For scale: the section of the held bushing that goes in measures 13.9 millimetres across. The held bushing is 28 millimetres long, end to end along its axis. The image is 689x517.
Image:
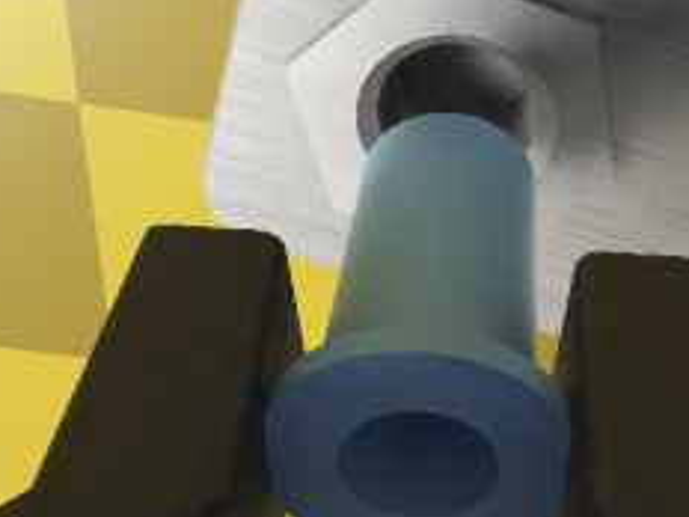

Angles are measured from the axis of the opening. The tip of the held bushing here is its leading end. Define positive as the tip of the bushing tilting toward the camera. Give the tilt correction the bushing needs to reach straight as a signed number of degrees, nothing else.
2
